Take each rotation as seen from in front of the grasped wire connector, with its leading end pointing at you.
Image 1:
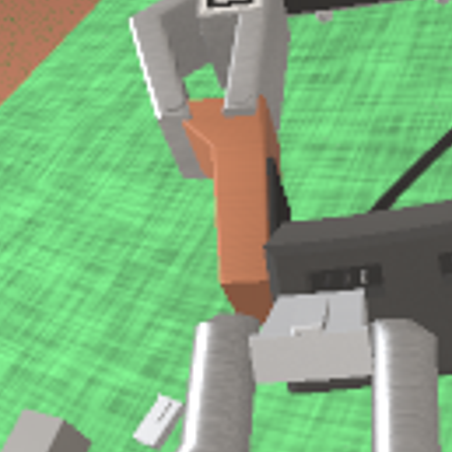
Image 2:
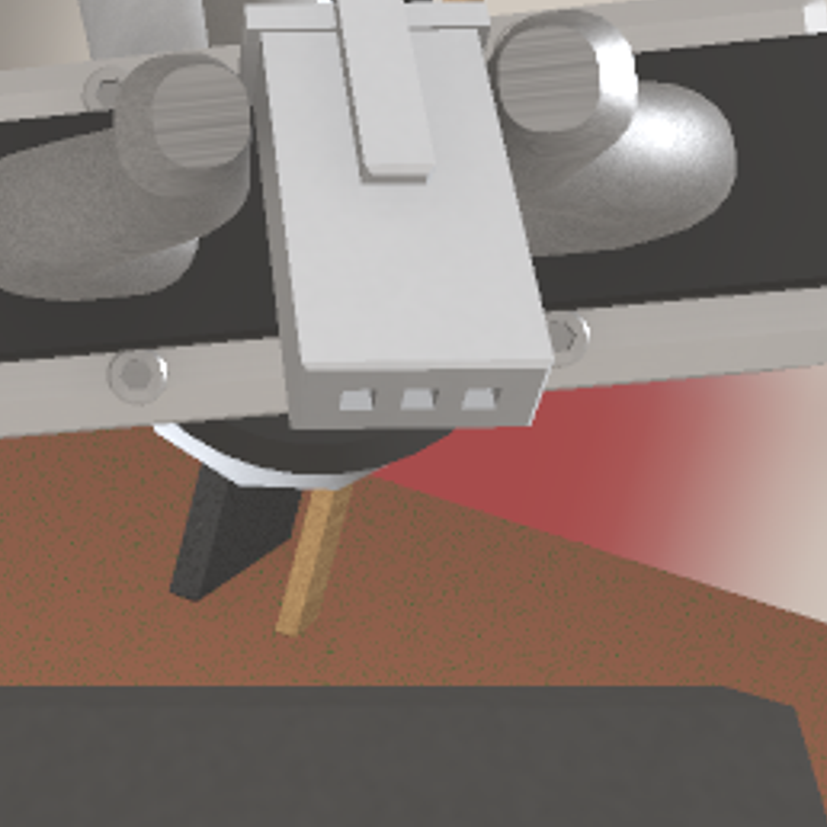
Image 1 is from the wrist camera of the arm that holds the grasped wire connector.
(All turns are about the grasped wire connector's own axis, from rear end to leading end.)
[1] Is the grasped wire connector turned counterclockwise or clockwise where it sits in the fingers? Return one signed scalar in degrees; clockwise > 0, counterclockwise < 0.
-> +7.5
